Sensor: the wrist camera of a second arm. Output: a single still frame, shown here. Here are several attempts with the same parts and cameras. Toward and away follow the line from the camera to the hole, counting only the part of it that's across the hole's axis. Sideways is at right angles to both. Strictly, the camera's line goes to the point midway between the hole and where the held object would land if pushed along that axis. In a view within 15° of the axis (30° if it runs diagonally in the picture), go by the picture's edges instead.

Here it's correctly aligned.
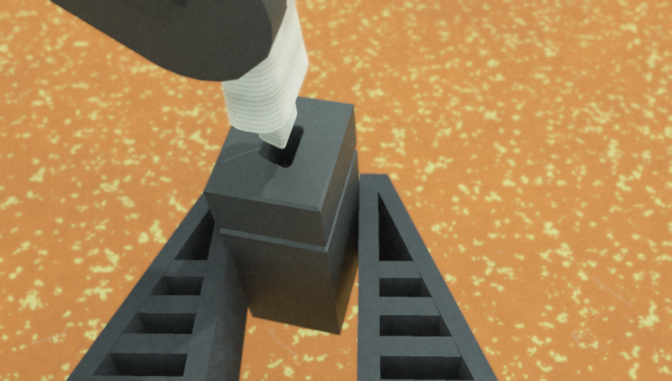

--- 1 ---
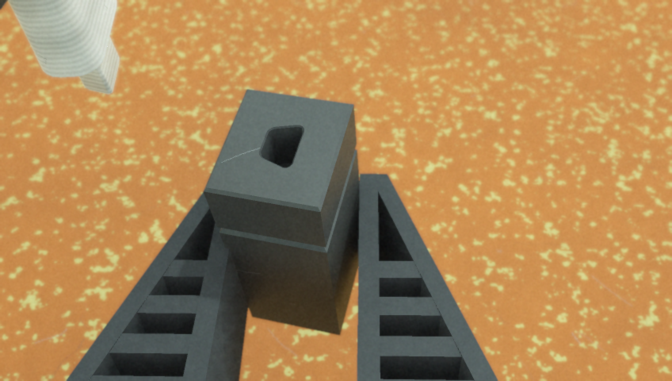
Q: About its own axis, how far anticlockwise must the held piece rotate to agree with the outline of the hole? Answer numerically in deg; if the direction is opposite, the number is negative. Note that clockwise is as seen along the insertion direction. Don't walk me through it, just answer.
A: -14
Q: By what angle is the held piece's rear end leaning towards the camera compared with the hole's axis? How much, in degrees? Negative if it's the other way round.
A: +2
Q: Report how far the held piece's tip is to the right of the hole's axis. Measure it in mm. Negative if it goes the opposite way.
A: -18.0
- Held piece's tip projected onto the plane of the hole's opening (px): (125, 125)
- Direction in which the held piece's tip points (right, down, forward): [0.07, 0.54, 0.84]

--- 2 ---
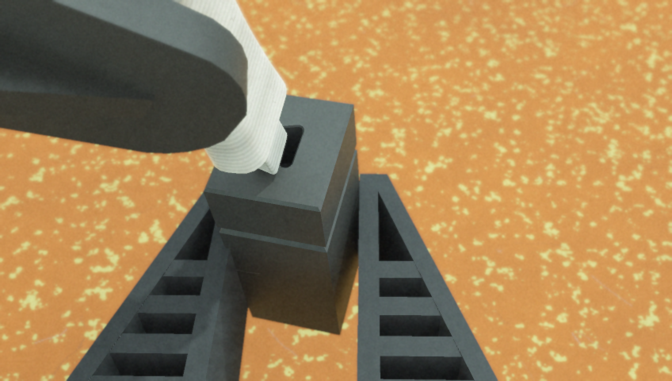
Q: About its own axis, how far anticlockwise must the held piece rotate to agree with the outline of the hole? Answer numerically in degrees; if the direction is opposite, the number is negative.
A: 0
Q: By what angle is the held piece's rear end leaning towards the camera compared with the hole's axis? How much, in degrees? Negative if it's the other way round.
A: +5
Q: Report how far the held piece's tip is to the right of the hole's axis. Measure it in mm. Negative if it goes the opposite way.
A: -1.6
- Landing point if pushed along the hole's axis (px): (270, 157)
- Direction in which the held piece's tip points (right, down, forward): [0.23, 0.44, 0.87]

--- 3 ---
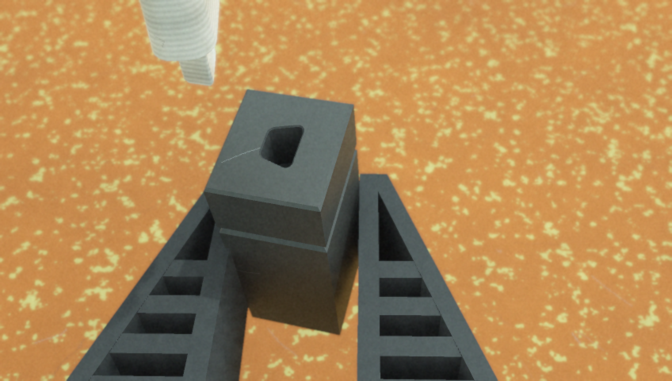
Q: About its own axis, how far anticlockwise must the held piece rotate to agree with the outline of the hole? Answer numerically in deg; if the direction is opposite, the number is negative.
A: -18
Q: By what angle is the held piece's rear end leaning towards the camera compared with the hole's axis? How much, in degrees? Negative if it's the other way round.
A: -3
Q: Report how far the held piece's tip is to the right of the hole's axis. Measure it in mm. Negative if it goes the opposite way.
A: -7.2
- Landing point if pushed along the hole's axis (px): (215, 118)
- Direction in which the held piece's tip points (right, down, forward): [0.05, 0.61, 0.79]

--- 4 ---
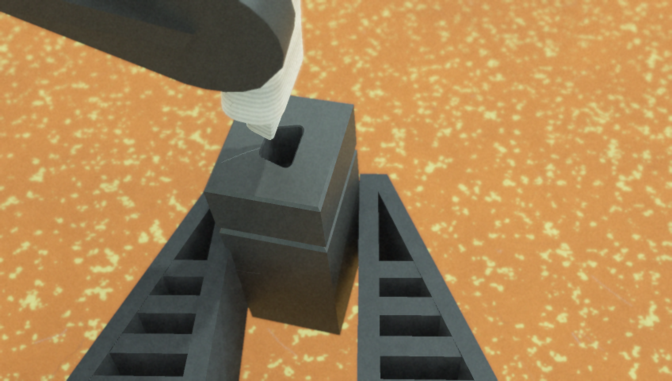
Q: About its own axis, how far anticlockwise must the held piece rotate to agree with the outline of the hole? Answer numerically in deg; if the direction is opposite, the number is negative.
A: -1
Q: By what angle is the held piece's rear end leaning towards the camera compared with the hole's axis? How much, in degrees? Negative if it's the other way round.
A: +3
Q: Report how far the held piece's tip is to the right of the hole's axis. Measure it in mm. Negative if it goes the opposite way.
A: -1.3
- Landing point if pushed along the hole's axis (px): (270, 142)
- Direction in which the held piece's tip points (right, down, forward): [-0.05, 0.54, 0.84]

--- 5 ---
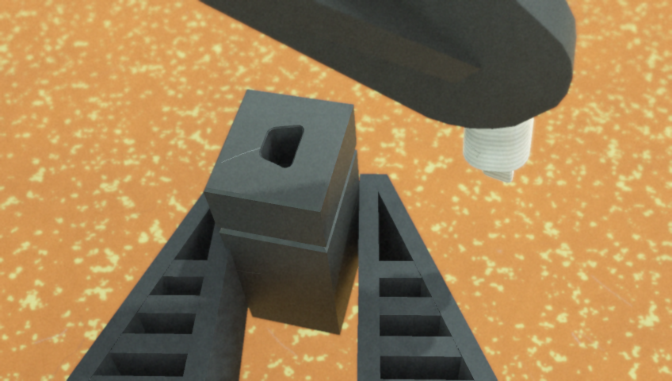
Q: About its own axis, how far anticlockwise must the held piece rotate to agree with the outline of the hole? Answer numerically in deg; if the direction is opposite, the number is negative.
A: 0
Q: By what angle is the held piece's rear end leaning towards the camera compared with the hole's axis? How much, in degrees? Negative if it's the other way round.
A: 0
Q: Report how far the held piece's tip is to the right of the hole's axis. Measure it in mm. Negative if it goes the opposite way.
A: +27.0
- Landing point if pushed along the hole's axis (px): (498, 166)
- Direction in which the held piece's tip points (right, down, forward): [0.17, 0.56, 0.81]

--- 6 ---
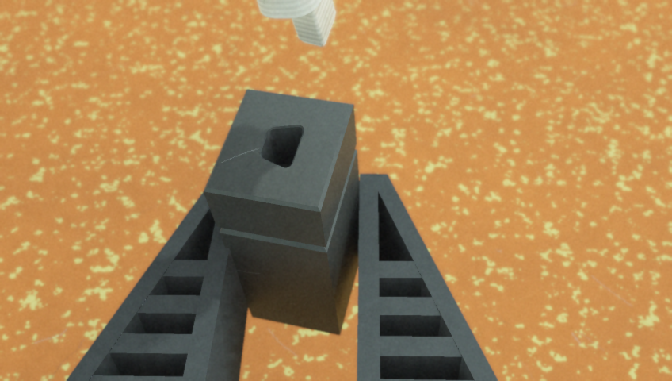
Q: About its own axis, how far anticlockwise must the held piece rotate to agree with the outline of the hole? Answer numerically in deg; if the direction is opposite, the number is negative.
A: 0
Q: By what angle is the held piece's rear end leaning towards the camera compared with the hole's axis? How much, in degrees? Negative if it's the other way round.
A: -4
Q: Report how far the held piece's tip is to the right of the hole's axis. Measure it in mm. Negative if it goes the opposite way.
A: +6.7
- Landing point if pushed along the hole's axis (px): (325, 97)
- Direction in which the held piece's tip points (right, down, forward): [0.23, 0.59, 0.77]

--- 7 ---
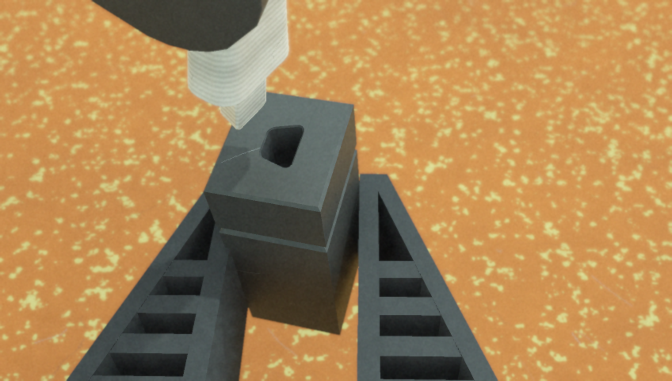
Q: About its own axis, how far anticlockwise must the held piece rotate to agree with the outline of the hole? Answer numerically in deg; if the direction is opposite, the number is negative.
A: +18
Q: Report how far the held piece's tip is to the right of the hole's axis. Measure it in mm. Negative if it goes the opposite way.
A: -3.9
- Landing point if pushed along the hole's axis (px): (248, 139)
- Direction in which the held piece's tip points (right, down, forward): [-0.08, 0.59, 0.80]
